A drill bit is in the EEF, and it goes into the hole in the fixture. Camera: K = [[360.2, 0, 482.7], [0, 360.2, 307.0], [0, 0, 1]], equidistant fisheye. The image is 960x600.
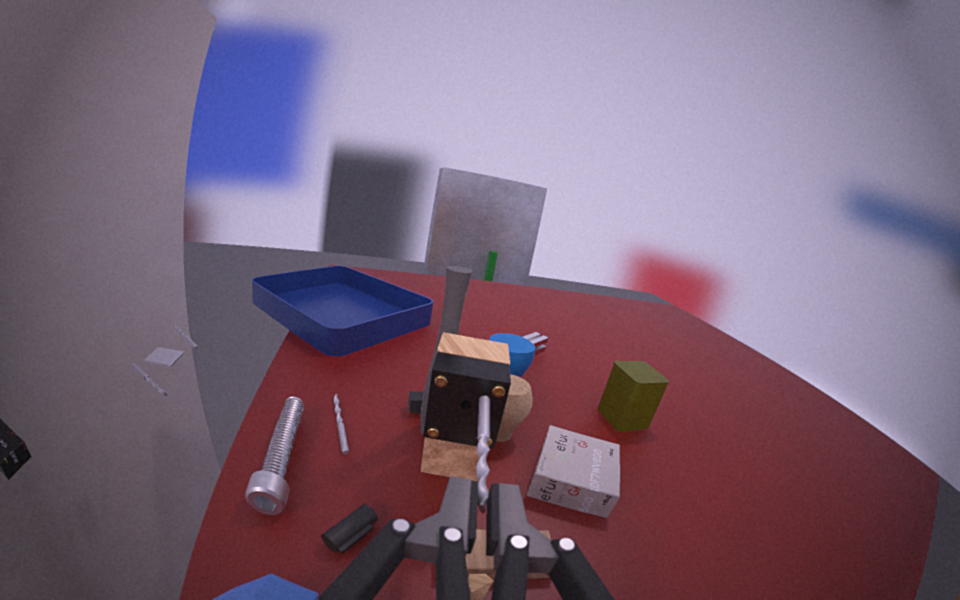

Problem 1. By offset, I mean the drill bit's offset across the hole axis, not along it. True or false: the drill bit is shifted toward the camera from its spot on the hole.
True
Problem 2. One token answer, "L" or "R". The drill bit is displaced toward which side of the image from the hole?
R
